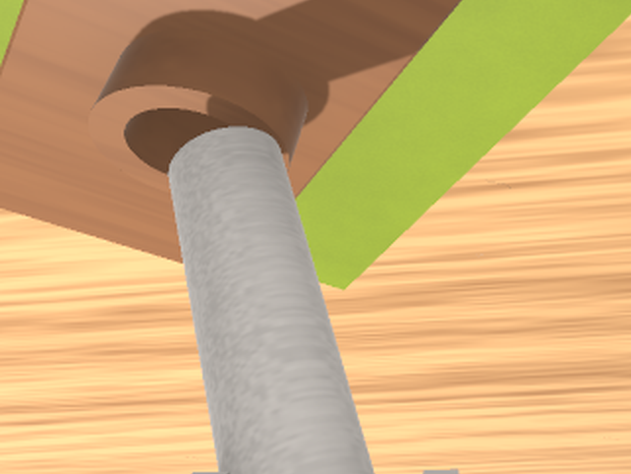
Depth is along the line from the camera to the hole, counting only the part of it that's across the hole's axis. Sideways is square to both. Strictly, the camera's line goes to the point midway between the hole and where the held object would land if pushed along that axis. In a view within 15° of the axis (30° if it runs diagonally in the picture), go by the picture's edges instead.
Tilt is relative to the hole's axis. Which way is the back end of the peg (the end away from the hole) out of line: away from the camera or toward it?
Toward it

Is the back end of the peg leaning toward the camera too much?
Yes

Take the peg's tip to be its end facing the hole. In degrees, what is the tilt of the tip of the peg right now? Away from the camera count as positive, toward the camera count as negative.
+17°

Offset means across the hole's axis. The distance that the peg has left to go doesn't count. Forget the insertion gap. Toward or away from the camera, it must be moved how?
Away from the camera

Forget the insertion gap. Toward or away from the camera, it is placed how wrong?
Too much toward the camera

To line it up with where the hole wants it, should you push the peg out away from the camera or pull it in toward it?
Push out

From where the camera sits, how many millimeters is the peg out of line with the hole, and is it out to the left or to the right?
5.6 mm, to the right

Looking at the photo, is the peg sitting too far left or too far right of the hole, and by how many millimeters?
Too far right, 5.6 mm

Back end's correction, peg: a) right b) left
b

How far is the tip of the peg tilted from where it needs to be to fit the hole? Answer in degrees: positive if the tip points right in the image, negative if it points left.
-22°

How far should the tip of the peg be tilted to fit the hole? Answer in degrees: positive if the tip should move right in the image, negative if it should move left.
+22°
